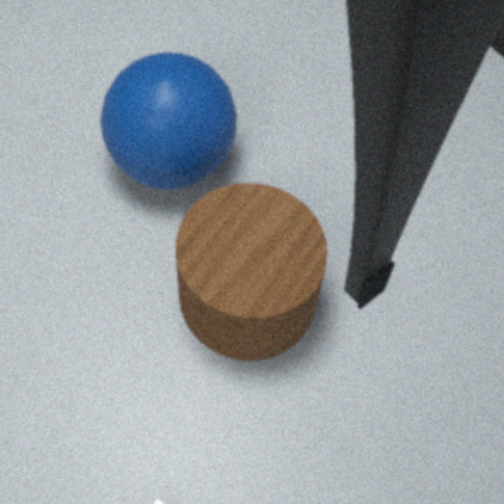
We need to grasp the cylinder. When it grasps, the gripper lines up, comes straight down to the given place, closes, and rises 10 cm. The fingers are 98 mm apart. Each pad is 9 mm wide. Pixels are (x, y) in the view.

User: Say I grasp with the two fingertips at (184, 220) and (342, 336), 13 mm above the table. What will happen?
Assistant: It's held firmly, and lifts cleanly.
